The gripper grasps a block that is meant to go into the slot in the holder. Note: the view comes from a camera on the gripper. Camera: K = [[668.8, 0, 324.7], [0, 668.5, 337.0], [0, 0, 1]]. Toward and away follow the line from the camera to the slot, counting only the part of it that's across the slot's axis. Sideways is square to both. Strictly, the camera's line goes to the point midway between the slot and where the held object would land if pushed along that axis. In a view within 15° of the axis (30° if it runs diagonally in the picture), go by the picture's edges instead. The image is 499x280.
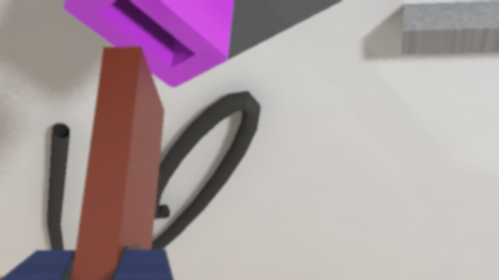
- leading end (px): (136, 78)
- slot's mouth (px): (148, 34)
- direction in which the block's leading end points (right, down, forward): [0.00, -0.94, 0.33]
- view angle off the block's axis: 51.0°
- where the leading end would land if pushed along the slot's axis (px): (144, 29)
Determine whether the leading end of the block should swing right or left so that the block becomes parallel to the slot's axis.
right
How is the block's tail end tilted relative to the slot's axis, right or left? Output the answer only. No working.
right
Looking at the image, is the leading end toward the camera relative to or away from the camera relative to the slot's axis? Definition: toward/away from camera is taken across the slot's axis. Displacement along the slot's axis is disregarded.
toward
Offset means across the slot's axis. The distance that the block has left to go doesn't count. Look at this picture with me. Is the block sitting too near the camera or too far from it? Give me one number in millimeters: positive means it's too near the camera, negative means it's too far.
+1 mm
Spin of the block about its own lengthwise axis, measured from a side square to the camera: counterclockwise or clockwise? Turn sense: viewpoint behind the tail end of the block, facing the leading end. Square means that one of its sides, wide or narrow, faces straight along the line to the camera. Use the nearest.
counterclockwise
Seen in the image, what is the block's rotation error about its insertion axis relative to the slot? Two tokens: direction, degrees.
clockwise 35.3
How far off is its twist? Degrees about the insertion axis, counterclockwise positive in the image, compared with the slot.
-35.3
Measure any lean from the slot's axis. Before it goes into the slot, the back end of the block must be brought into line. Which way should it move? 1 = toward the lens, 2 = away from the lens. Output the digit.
2
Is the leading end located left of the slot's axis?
yes
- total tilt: 3.3°
